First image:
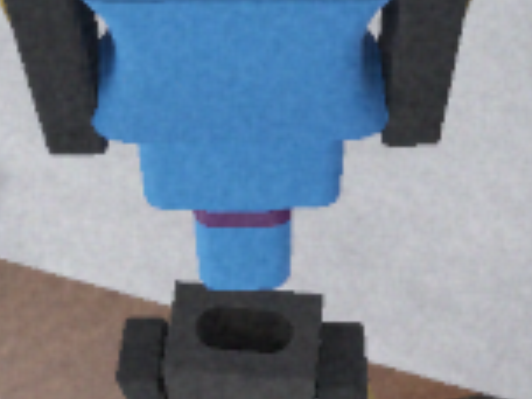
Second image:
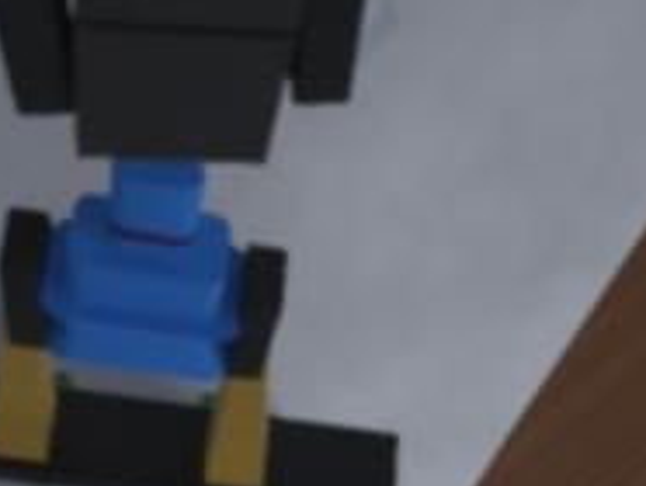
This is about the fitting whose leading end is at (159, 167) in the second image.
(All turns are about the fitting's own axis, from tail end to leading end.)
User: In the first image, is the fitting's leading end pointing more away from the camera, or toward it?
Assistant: away
